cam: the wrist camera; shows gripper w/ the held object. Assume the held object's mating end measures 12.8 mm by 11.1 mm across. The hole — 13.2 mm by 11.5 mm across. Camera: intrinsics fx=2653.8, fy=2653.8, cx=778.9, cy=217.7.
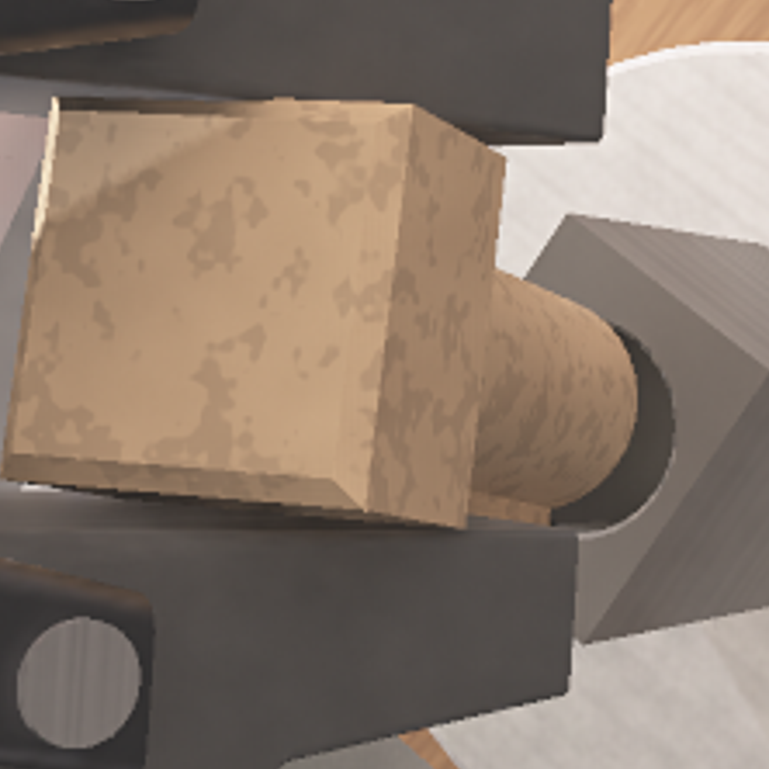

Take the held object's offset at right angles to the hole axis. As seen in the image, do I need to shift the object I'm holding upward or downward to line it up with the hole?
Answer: downward
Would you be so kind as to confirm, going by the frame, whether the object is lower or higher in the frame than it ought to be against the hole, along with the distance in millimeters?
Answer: Higher, 1 mm
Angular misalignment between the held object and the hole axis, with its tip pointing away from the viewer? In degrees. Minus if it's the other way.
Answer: 5
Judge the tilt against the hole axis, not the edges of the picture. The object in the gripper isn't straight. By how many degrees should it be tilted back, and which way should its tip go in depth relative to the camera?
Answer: 5°, tip toward the camera
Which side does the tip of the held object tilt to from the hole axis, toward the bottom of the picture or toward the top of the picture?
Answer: down
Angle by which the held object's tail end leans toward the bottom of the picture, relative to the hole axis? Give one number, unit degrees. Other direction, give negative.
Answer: -7
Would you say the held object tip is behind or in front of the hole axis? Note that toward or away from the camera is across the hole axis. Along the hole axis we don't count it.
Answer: in front
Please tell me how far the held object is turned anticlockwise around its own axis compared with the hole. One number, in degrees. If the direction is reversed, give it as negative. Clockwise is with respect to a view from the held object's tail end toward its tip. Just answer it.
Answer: 33
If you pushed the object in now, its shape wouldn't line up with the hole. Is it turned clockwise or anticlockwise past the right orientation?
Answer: It's turned anticlockwise past it.
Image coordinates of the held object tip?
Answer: (535, 403)
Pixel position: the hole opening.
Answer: (574, 427)
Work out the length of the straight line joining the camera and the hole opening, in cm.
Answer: 14.4 cm
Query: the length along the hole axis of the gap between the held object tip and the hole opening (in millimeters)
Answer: 7 mm
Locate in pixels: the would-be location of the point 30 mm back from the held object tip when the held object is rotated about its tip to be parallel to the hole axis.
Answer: (220, 402)
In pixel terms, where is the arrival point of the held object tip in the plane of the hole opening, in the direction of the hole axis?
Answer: (590, 403)
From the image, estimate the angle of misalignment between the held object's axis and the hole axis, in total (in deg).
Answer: 8 degrees
